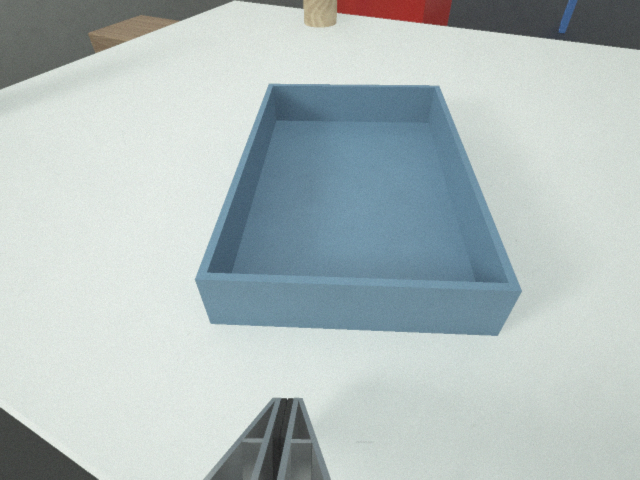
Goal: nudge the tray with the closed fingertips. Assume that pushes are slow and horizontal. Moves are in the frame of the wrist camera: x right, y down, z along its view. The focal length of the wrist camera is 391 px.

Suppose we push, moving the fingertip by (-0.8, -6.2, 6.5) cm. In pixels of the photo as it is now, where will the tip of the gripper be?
(283, 244)

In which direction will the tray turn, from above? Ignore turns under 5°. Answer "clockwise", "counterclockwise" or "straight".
clockwise

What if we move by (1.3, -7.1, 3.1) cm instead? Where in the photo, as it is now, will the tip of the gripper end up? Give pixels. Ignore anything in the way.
(323, 224)
